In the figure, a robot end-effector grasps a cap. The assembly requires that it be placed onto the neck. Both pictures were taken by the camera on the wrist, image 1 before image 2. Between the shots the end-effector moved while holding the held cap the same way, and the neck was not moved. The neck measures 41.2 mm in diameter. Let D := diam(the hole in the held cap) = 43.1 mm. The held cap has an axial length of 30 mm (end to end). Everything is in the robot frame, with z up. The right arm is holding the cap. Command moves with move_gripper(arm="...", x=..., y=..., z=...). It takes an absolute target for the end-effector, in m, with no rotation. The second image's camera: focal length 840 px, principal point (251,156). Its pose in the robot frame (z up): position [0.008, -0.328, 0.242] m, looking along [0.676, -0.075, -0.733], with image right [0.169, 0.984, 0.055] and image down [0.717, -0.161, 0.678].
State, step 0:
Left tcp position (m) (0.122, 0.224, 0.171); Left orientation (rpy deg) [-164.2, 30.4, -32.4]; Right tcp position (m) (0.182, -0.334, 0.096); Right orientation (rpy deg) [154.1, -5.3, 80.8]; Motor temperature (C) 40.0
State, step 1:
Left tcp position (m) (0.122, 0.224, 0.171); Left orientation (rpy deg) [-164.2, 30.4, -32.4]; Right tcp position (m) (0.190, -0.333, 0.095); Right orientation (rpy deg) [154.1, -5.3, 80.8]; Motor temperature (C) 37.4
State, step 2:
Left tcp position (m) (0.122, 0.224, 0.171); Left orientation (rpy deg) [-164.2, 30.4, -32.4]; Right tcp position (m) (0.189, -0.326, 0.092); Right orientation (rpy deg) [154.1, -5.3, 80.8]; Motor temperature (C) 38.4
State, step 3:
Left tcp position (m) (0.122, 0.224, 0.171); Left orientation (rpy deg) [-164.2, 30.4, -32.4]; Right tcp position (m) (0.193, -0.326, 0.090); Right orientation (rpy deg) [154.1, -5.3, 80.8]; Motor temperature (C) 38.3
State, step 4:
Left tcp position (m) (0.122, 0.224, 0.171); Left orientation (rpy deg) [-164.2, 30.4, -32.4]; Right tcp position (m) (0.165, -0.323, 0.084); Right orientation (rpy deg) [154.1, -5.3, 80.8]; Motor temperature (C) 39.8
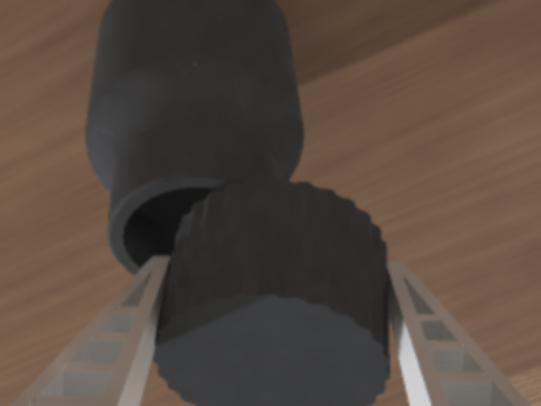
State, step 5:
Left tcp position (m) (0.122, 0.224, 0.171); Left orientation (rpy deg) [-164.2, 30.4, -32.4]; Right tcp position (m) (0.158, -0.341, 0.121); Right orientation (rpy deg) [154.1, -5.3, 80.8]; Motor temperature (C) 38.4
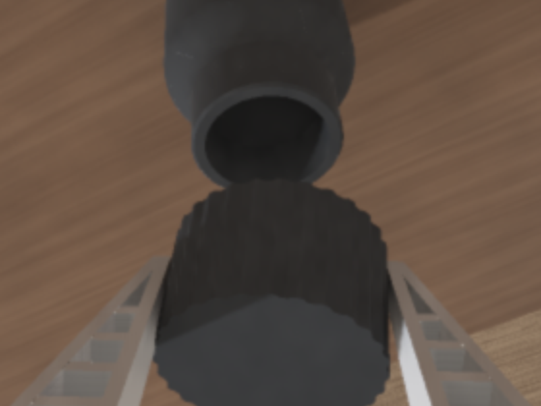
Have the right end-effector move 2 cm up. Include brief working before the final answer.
Now at (0.158, -0.341, 0.121)
Move by (0.000, 0.000, 0.020)
x: 0.158 + 0.000 = 0.158
y: -0.341 + 0.000 = -0.341
z: 0.121 + 0.020 = 0.141
Answer: move_gripper(arm="right", x=0.158, y=-0.341, z=0.141)

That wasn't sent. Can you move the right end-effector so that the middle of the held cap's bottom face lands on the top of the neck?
move_gripper(arm="right", x=0.162, y=-0.342, z=0.079)
